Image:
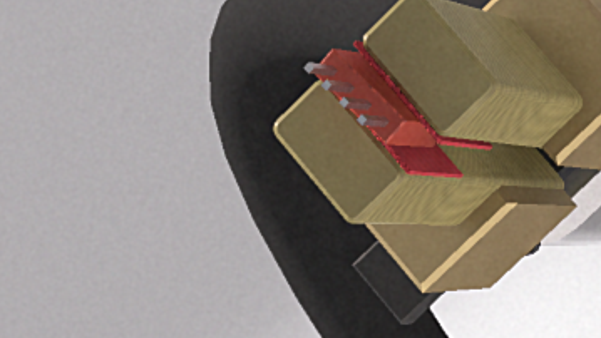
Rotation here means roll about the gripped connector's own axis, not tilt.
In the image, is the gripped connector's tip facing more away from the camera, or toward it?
Toward
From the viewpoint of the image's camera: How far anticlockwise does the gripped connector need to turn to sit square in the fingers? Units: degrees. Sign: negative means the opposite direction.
-5
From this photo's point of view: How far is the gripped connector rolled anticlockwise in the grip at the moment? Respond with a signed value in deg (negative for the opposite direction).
5
